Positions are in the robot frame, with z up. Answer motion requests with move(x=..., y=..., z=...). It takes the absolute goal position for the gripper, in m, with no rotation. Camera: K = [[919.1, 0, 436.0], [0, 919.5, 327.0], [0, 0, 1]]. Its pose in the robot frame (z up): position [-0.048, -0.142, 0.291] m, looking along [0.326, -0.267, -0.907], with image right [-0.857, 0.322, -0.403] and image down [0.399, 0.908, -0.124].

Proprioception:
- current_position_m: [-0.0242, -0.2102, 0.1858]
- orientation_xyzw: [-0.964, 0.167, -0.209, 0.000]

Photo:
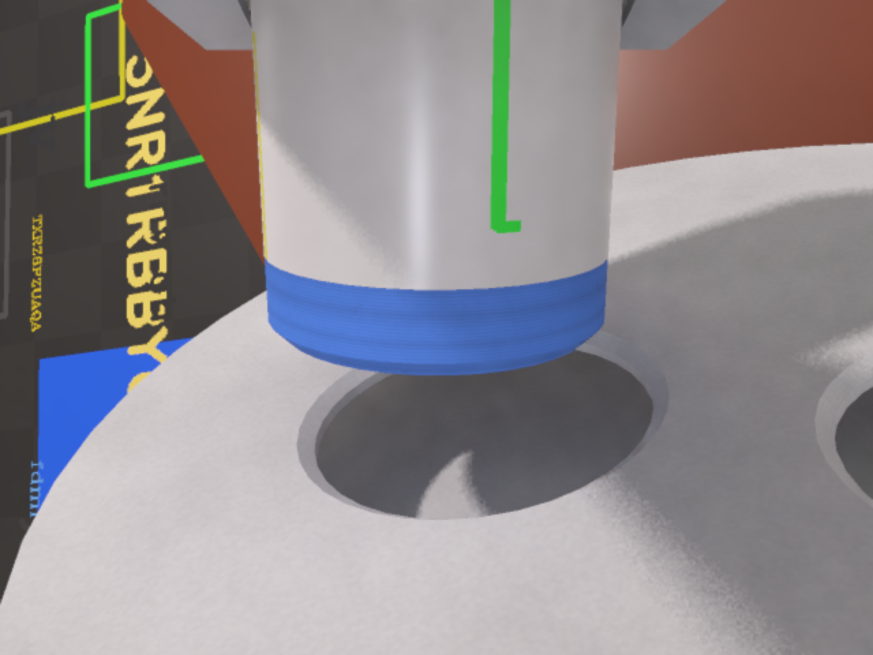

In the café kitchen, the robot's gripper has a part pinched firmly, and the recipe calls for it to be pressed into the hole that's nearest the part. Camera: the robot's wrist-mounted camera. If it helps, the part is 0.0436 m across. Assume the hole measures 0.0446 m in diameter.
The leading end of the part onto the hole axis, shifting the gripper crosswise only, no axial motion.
move(x=-0.0284, y=-0.2064, z=0.1883)
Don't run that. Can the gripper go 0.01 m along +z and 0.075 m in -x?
move(x=-0.0992, y=-0.2102, z=0.1958)
